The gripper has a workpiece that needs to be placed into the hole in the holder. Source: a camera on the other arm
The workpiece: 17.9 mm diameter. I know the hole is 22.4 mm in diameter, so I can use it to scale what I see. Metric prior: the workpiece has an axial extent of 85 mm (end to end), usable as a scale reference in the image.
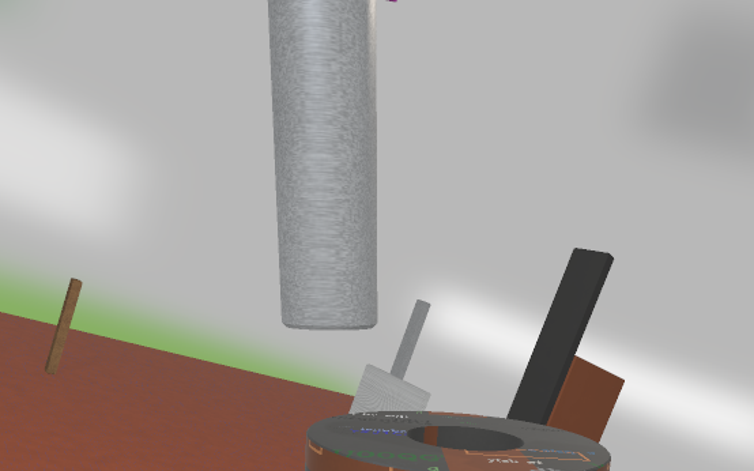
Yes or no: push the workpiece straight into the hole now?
No. Swing the workpiece's tail end 3° to the right and 4° away from the viewer, pivoting on its tip. Shift the workpiece 26.8 mm to the right and 6.9 mm toward the viewer. Then guide it straight in.
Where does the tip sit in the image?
[330, 326]
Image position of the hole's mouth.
[465, 437]
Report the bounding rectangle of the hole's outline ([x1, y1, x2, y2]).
[406, 425, 524, 451]
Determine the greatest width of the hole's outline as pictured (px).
118 px
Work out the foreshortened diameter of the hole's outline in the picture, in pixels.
23 px
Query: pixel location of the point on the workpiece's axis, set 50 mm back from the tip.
[323, 32]
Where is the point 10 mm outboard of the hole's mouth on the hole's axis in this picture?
[469, 384]
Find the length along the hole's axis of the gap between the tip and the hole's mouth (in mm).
18.6 mm
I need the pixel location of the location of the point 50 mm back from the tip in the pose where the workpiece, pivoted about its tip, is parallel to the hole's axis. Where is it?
[343, 43]
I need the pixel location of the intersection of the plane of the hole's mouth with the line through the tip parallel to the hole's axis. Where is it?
[326, 422]
